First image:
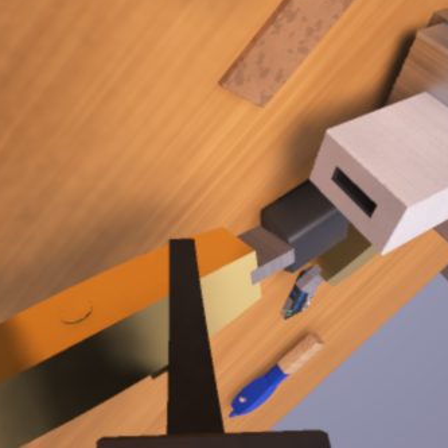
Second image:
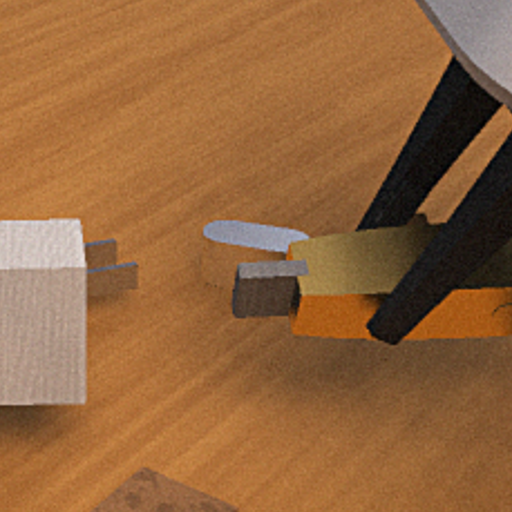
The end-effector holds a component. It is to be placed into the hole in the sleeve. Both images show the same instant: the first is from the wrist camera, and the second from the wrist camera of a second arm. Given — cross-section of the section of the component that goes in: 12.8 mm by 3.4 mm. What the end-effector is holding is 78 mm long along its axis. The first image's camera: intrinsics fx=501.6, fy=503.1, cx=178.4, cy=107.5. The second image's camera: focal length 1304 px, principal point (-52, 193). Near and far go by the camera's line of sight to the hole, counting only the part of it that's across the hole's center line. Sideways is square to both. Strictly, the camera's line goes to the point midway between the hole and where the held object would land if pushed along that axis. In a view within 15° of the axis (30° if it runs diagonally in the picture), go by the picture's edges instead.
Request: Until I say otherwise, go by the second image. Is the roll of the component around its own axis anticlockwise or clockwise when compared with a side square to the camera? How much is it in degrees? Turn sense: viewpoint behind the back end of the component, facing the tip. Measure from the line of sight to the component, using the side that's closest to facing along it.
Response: Clockwise, 35°

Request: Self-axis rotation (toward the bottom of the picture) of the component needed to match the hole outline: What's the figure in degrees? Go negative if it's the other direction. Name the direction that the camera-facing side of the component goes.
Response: -25

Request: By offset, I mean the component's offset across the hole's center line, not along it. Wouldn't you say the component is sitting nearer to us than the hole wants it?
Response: Yes

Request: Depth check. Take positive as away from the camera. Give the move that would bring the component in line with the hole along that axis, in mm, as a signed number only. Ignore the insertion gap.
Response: +1.6

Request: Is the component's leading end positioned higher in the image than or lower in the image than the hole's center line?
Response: Higher

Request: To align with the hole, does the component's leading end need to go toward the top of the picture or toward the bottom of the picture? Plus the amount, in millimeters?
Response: Down, 3.0 mm

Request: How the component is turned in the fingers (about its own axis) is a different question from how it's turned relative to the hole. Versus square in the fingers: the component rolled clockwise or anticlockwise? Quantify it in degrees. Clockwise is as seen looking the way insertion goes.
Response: Anticlockwise, 19°

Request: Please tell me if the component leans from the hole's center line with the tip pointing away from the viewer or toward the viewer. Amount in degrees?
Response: 0°
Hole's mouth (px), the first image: (353, 191)
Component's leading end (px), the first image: (276, 242)
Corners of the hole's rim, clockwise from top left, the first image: (337, 169), (374, 204), (369, 214), (333, 179)
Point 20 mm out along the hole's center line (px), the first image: (294, 219)
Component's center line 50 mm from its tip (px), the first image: (75, 348)
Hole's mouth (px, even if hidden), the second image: (83, 310)
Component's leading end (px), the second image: (235, 291)
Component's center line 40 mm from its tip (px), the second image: (454, 280)
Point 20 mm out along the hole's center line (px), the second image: (190, 308)
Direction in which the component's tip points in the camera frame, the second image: [-1.00, 0.05, 0.04]
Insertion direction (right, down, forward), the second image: [-1.00, 0.02, 0.05]
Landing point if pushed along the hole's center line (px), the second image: (83, 294)
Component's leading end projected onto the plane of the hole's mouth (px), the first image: (362, 201)
